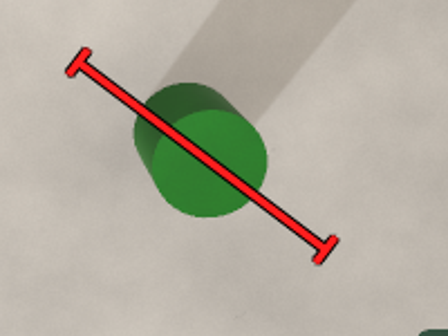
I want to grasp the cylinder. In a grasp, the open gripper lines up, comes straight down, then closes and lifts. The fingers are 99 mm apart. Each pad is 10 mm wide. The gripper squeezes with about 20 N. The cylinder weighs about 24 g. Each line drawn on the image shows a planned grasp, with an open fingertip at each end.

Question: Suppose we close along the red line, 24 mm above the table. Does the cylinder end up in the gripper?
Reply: Yes
